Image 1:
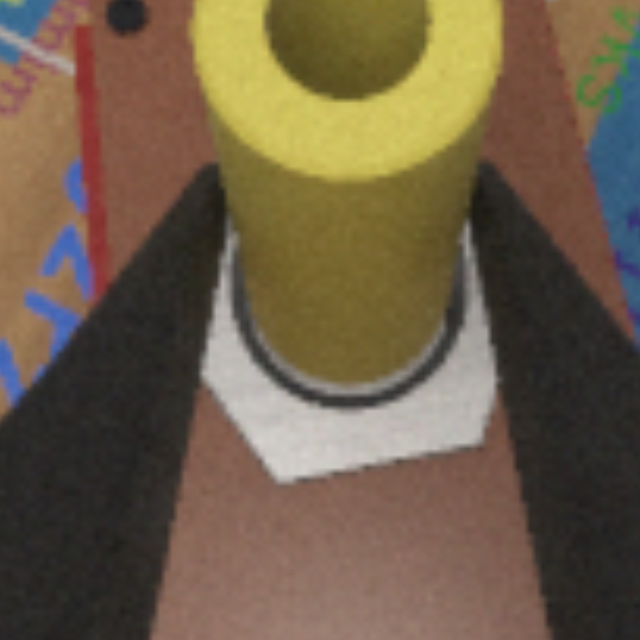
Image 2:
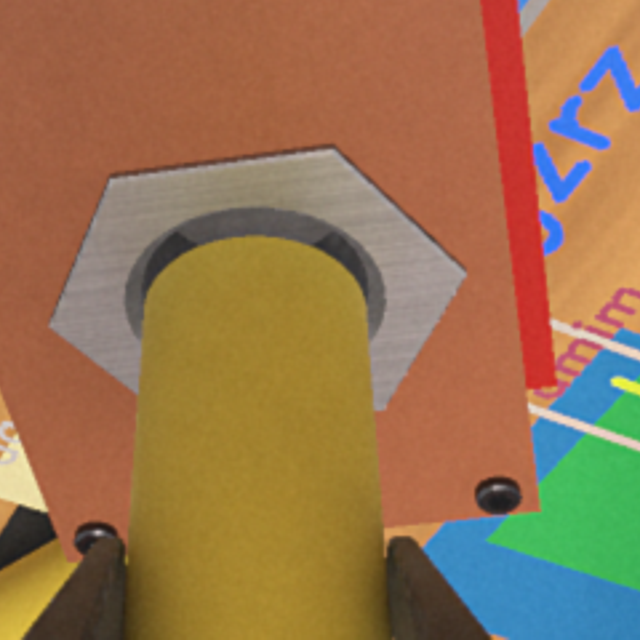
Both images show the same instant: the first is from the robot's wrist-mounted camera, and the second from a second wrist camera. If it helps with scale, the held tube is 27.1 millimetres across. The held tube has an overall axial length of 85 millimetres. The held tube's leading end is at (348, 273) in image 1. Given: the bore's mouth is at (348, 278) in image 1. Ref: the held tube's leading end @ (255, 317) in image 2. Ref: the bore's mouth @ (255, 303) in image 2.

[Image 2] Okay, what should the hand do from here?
It's lined up and straight, so push it straight in.
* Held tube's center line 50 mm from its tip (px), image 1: (348, 149)
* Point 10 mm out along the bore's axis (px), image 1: (348, 258)
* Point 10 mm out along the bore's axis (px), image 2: (255, 365)
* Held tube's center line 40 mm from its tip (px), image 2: (256, 608)
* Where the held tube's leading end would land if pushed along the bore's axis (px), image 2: (255, 303)
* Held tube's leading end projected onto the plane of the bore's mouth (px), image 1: (348, 278)
